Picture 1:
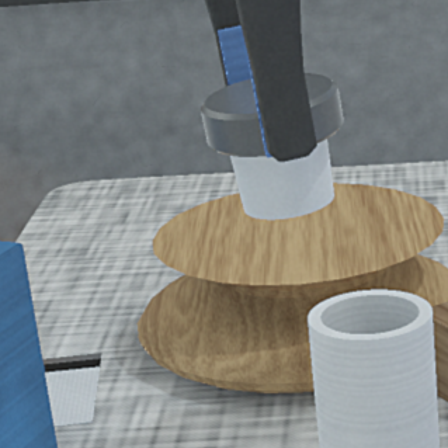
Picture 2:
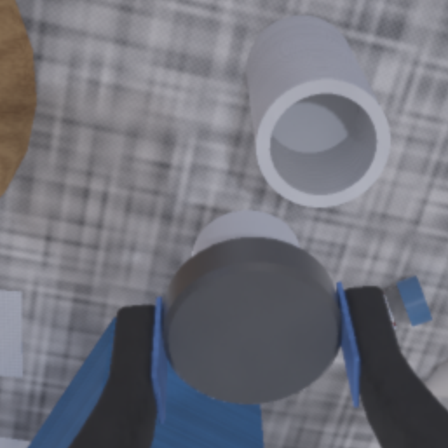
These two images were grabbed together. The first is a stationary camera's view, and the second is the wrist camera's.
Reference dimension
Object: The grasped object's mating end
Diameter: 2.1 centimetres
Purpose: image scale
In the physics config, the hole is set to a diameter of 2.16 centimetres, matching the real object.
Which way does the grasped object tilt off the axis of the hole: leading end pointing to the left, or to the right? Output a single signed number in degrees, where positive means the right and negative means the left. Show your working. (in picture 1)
Leading end at [289, 201]
10 mm back along its center line: [281, 158]
If it were straight, that would be at [285, 158]
The difference has a component of 4.0 px to the left
At about 4.64 px/mm, that's 4.0 / 4.64 = 0.9 mm
Its rear end leans asin(0.9 / 10) = 5° that way, so its leading end points to the right
Answer: 5

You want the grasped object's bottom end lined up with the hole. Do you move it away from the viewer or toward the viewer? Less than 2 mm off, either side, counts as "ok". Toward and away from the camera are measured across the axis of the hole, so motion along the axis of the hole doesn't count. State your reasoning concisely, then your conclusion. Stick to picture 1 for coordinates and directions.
Picture 1: leading end at [289, 201], hole at [370, 314]
Picture 2: leading end at [246, 257], hole at [323, 145]
Let g be the gap along the axis, d the offset away from picture 1's camera, and s the offset to the right in picture 1
s ≈ -15.5 mm
In picture 1 it looks 25.8 mm out along the axis: 0.92 g + 0.4 d + 0.01 s = 25.8
In picture 2 it looks -19.5 mm across the axis (right is positive): -0.88 d + 0.47 s = -19.5
Solving: g = 22.2 mm, d = 13.9 mm
Answer: toward
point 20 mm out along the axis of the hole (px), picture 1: [363, 227]
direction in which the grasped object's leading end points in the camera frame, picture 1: [0.13, 0.89, 0.43]
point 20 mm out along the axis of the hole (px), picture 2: [335, 185]
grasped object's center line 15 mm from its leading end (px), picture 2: [250, 304]
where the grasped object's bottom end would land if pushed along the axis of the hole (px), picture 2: [242, 206]
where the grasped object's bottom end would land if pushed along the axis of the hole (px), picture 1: [298, 295]
